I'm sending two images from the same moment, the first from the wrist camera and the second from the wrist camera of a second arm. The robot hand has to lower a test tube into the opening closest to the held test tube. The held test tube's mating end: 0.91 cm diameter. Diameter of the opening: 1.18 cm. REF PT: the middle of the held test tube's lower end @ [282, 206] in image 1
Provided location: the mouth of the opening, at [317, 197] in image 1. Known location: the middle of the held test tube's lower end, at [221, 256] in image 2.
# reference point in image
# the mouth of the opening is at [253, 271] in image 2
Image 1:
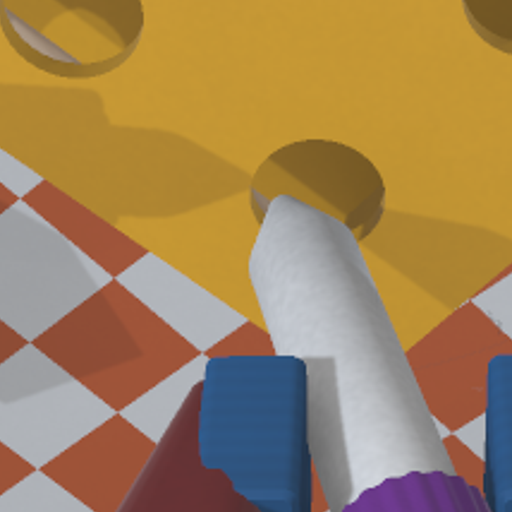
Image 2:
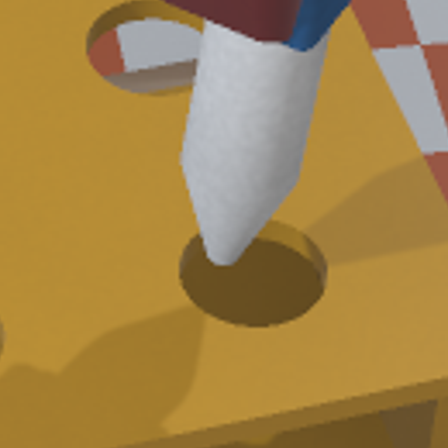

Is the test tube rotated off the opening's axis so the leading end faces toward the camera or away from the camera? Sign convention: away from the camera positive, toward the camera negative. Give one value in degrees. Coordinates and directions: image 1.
2
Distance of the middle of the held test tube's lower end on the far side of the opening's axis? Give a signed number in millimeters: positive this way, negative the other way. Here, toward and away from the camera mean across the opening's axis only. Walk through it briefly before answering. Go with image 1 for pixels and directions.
Image 1: leading end at [282, 206], opening at [317, 197]
Image 2: leading end at [221, 256], opening at [253, 271]
Let g be the gap along the axis, d the offset away from image 1's camera, and s the offset to the right in image 1
s ≈ -2.9 mm
In image 1 it looks 0.9 mm out along the axis: 0.57 g + 0.82 d + 0.01 s = 0.9
In image 2 it looks 0.9 mm out along the axis: 0.69 g - 0.37 d + 0.63 s = 0.9
Solving: g = 3.3 mm, d = -1.2 mm
So: -1.2
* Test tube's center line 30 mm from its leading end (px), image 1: [369, 432]
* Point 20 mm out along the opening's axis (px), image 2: [270, 83]
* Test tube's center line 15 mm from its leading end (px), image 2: [255, 88]
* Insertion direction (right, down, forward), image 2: [-0.02, 0.57, 0.82]
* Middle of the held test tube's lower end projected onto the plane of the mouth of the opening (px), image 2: [219, 286]
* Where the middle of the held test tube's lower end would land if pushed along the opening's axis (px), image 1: [284, 183]
